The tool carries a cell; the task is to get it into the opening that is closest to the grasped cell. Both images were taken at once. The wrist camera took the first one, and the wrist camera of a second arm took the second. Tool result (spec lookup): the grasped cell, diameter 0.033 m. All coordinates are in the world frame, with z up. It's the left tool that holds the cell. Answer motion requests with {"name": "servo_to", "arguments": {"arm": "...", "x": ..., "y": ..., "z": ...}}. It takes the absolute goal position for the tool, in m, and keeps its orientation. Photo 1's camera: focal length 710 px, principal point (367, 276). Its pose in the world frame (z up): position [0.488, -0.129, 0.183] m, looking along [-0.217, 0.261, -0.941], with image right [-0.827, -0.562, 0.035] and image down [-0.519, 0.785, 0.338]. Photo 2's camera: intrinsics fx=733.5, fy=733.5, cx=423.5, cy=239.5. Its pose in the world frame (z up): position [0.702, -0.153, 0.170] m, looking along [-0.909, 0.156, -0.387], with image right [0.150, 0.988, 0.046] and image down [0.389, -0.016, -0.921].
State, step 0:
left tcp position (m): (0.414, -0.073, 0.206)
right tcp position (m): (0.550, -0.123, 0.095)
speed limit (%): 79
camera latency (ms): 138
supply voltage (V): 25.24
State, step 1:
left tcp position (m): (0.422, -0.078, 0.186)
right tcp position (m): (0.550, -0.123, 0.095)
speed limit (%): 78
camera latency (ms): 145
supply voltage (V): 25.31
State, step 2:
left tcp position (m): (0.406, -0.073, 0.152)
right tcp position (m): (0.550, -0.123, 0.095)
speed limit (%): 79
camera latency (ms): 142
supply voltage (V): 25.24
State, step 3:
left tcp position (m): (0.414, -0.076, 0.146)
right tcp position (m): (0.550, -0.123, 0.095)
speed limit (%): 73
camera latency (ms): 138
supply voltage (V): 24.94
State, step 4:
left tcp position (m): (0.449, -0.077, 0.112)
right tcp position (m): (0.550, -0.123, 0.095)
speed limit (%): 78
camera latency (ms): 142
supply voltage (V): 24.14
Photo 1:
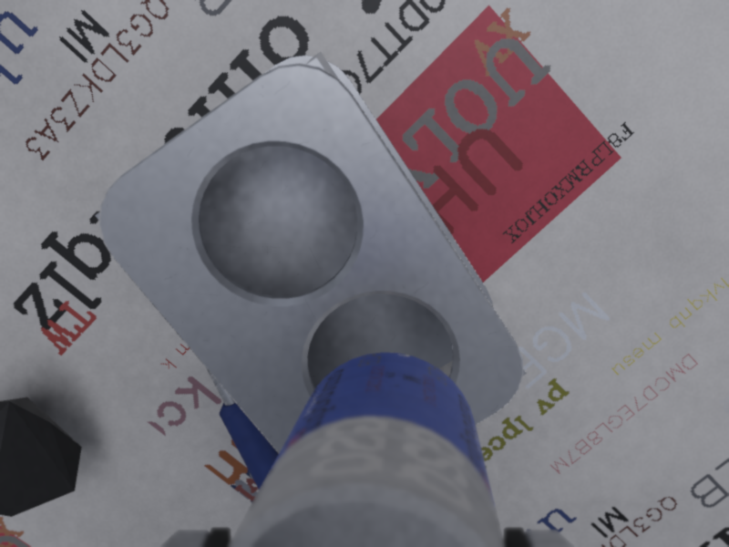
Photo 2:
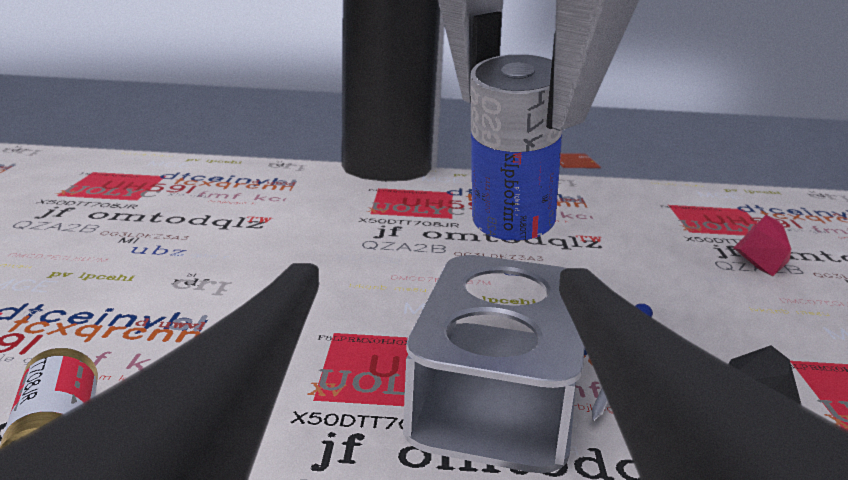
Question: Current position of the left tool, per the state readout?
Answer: (0.449, -0.077, 0.112)
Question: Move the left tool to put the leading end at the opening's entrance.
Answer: {"name": "servo_to", "arguments": {"arm": "left", "x": 0.449, "y": -0.077, "z": 0.082}}
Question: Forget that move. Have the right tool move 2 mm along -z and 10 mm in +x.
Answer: {"name": "servo_to", "arguments": {"arm": "right", "x": 0.560, "y": -0.123, "z": 0.093}}
